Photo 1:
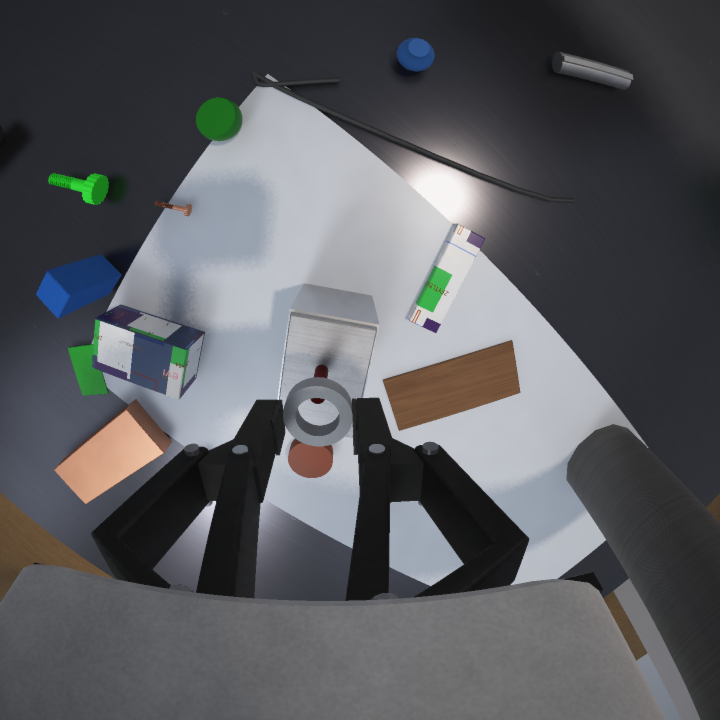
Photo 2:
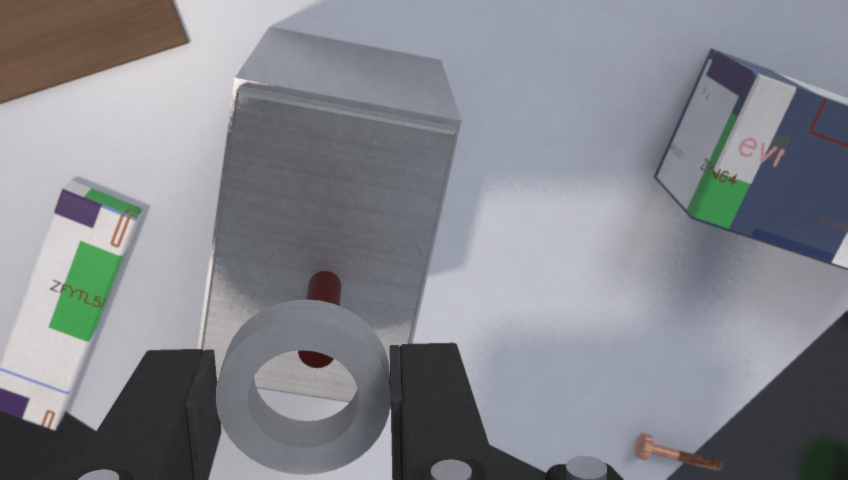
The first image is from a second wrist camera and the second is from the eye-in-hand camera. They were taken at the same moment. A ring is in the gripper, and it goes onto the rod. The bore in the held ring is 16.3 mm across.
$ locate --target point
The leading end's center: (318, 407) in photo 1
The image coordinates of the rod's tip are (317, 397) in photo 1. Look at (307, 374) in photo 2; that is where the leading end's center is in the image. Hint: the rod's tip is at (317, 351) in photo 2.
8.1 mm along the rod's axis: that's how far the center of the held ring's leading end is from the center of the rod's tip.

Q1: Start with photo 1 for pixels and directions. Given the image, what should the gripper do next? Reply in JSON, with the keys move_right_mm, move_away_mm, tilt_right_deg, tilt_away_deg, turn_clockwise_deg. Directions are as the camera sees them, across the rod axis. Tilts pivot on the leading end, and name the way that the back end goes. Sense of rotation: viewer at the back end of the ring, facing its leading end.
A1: {"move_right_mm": -1.1, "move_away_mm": 0.1, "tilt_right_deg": 0, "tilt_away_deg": -1, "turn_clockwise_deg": 0}
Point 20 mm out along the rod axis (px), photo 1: (313, 422)
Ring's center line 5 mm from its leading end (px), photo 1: (318, 413)
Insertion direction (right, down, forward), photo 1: [-0.04, -0.36, 0.93]
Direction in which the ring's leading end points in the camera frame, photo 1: [-0.04, -0.37, 0.93]
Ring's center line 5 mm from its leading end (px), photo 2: (304, 390)
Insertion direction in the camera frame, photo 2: [-0.04, -0.35, 0.93]
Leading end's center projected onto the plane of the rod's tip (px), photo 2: (310, 350)
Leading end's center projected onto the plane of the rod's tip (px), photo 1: (320, 397)
